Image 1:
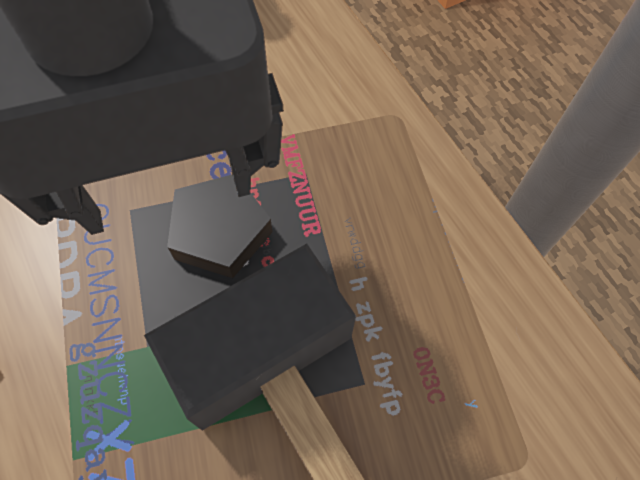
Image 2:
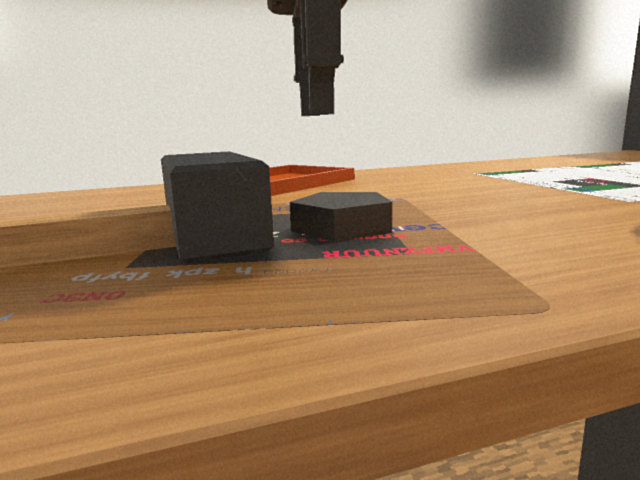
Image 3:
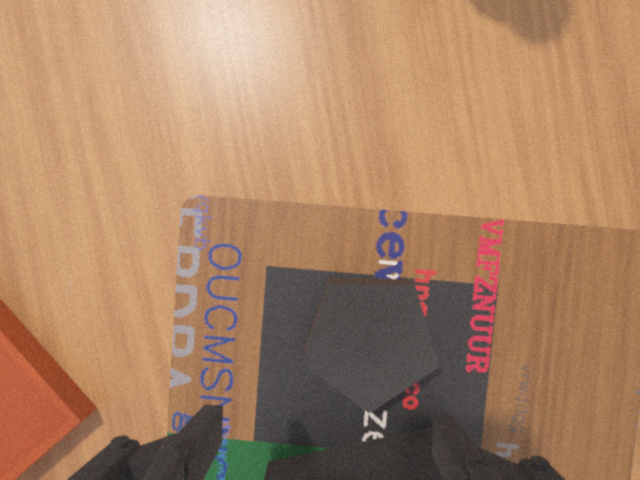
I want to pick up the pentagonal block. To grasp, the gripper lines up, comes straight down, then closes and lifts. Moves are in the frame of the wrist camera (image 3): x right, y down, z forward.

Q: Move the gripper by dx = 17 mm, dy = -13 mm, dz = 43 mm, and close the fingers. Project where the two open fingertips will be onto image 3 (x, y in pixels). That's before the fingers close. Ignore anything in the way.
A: (284, 349) and (442, 356)

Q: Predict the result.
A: The fingers miss it, and close on air.
